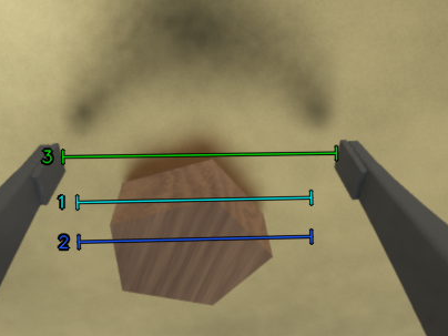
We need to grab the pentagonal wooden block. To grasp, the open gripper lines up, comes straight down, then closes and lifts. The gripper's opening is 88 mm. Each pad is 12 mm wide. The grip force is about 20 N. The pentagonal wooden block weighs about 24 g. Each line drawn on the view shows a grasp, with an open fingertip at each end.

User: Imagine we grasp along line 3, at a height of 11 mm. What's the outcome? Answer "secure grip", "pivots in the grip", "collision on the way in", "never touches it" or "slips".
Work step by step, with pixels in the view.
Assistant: Open fingertips: (63, 156) and (336, 153)
Way in: clear.
Between the pads: nothing. They close 5 mm to the side of it.
Answer: never touches it
